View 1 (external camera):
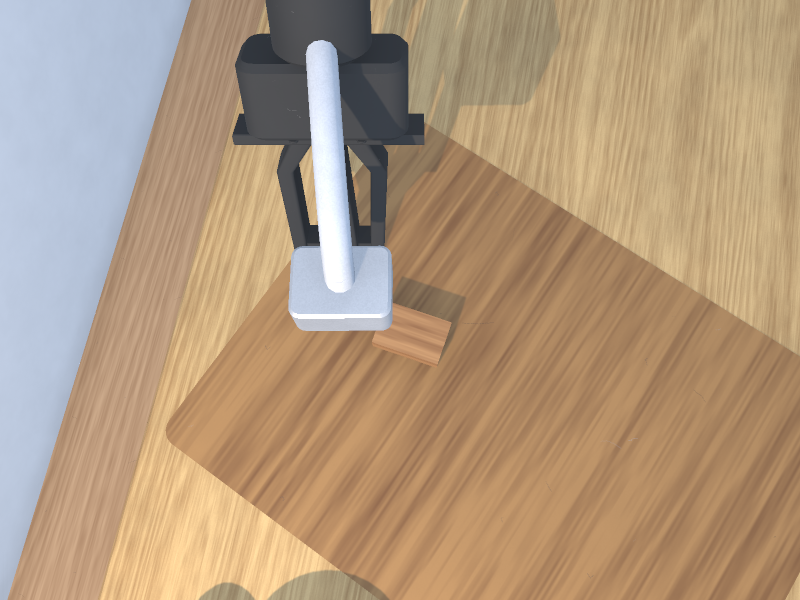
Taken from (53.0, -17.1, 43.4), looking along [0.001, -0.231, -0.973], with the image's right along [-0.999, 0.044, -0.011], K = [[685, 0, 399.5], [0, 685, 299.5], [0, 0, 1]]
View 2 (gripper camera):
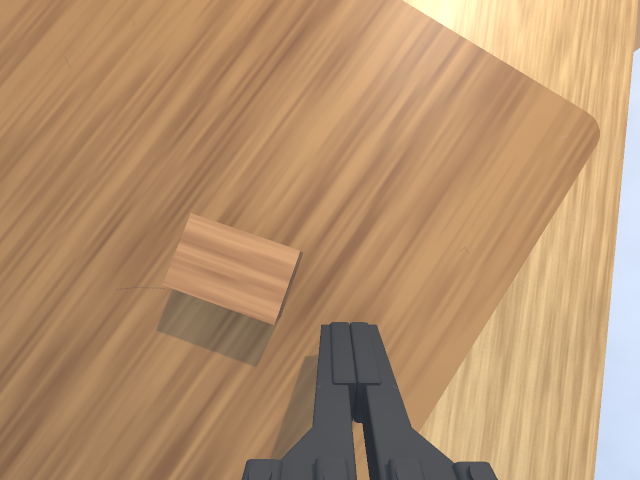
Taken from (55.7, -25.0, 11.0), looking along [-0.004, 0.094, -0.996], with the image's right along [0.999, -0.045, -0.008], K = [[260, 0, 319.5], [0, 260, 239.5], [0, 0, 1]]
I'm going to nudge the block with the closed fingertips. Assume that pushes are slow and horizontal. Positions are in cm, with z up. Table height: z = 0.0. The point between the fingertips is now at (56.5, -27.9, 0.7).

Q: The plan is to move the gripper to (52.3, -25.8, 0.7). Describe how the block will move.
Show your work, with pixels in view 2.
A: The push goes from (348, 341) to (235, 289).
In view 2, it goes mostly left.
The center of mass is at (238, 267).
The push's line passes below the center of mass.
Pushing left, below the center of mass, turns it clockwise.
Answer: It slides, and turns clockwise by about 25° (seen from above).

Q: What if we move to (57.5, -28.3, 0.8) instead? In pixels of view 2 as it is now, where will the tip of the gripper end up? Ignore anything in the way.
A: (375, 351)

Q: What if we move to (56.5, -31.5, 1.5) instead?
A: (356, 458)
